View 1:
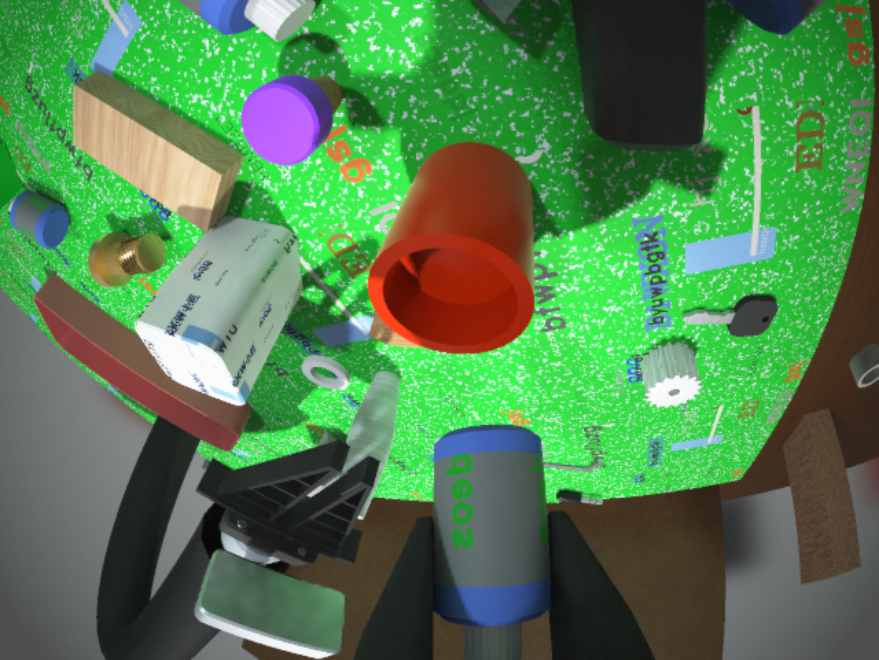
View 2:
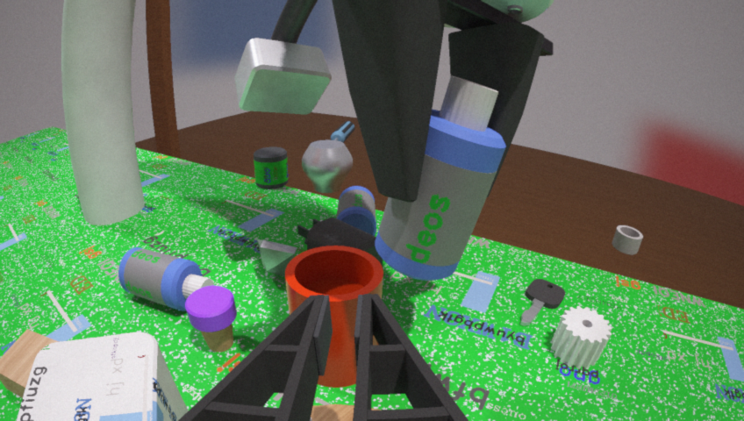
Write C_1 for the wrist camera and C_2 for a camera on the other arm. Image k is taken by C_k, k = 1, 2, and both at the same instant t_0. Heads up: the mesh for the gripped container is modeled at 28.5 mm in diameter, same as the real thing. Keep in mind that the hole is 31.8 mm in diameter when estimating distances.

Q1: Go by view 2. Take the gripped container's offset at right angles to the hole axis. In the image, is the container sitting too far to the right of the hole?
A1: Yes
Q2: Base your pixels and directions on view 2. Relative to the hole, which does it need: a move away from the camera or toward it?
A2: away
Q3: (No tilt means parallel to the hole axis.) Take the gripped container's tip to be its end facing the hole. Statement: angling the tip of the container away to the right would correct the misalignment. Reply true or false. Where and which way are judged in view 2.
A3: true
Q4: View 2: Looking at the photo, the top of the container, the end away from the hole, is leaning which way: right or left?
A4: right
